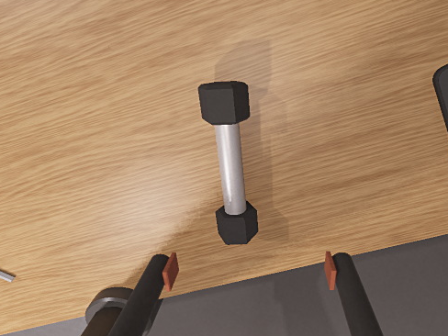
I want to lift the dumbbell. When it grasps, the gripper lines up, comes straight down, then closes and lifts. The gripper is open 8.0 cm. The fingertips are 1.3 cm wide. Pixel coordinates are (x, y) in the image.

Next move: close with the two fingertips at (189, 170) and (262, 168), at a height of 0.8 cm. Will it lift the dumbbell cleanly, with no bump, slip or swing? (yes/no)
yes
